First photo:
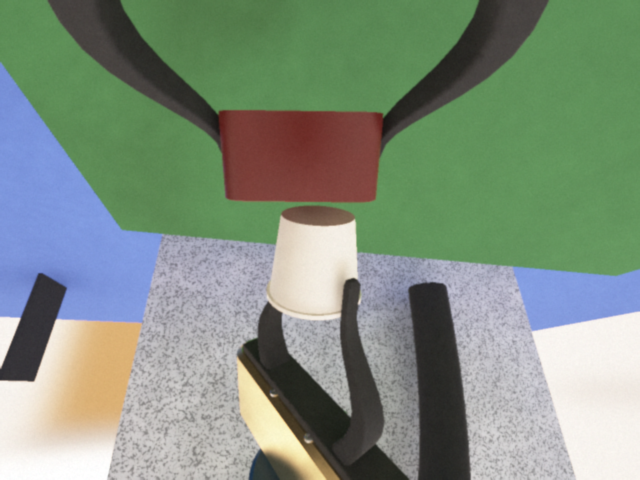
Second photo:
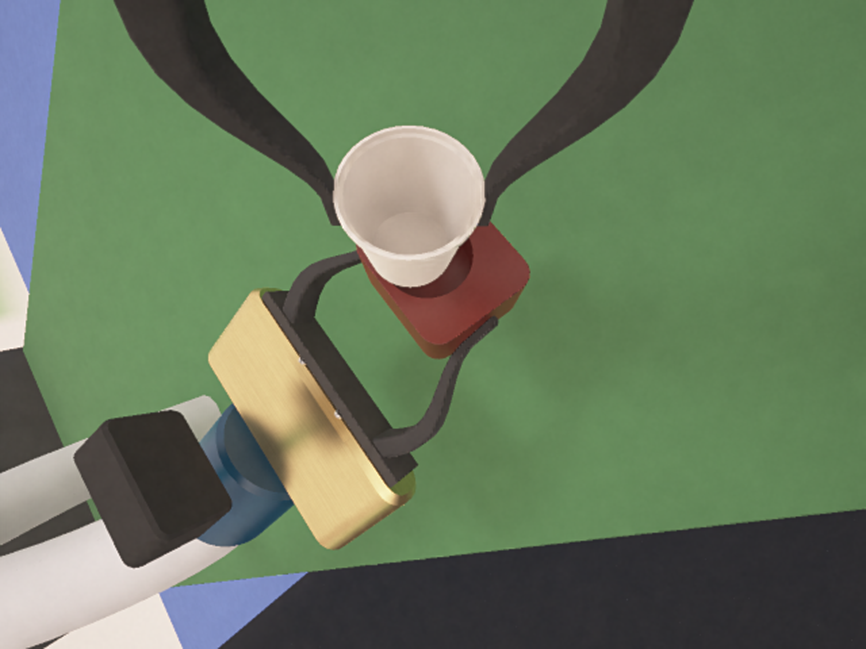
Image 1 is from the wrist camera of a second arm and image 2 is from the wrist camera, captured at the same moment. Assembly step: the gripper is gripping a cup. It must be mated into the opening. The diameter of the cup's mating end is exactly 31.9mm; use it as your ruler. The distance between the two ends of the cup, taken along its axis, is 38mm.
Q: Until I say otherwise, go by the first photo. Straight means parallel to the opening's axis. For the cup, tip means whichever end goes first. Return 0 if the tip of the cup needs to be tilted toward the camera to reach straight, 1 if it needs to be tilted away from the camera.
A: 1

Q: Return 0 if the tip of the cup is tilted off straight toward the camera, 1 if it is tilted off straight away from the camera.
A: 0

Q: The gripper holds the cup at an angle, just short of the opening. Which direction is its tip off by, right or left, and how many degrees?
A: Right, 2 degrees

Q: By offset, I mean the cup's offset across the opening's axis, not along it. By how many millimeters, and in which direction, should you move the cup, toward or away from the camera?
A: 6 mm away from the camera

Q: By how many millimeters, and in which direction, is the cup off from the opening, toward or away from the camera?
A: 6 mm toward the camera

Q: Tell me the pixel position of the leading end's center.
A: (318, 214)

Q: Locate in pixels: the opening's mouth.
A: (311, 192)

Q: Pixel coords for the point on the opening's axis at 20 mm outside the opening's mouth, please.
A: (311, 235)

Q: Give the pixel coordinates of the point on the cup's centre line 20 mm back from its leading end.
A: (315, 256)

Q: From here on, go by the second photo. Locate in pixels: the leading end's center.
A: (410, 248)

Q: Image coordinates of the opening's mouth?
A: (427, 254)

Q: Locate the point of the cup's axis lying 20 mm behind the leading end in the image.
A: (409, 221)

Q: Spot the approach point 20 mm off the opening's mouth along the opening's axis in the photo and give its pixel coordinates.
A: (425, 230)

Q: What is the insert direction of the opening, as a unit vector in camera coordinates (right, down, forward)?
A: [0.04, 0.25, 0.97]

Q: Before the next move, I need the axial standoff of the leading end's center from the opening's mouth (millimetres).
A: 9

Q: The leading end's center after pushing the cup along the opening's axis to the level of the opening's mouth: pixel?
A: (411, 257)

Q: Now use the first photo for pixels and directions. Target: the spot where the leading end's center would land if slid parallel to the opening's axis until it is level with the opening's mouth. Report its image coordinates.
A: (318, 194)

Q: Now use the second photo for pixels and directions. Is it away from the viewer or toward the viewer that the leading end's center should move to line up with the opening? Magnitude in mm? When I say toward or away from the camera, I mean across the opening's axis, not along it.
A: 1 mm away
